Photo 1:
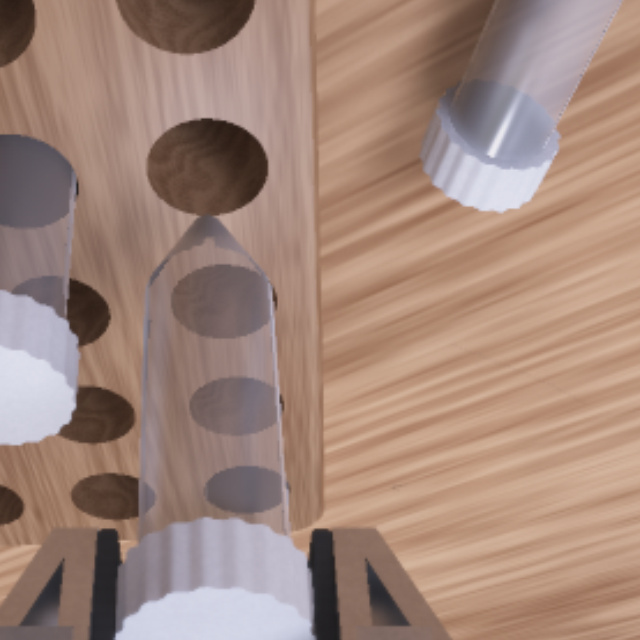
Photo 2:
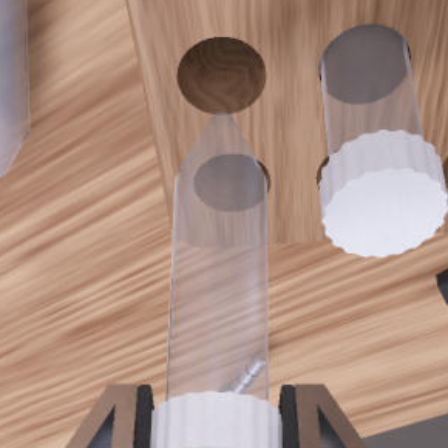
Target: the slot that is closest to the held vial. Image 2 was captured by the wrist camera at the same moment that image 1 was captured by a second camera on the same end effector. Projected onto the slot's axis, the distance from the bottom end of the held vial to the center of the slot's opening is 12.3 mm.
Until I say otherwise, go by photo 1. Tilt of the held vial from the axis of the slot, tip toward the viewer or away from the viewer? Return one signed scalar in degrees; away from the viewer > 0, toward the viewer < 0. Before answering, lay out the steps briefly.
If it were straight, the held vial would be seen about 44° from end-on
It's seen about 37° from end-on
Its rear end leans 44 - 37 = 7° toward the viewer, so its tip points away from the viewer
Answer: 7
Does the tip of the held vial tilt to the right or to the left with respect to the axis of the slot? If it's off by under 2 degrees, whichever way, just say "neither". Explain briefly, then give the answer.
Tip at (207, 227)
50 mm back along its center line: (212, 485)
If it were straight, that would be at (205, 518)
The difference has a component of 6.1 px to the right
At about 8.08 px/mm, that's 6.1 / 8.08 = 0.8 mm
Its rear end leans asin(0.8 / 50) = 1° that way, so its tip points to the left
Answer: neither
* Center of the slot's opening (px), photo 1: (207, 169)
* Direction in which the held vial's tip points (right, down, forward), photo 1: [-0.02, -0.81, 0.59]
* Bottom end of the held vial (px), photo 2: (221, 119)
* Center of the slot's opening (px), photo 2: (221, 77)
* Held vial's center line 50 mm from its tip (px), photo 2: (218, 343)
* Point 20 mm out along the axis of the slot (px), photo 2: (222, 145)
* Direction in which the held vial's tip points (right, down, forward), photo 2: [0.02, -0.93, 0.36]
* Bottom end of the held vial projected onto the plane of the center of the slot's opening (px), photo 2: (221, 79)
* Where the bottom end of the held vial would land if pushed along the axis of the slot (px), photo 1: (207, 167)
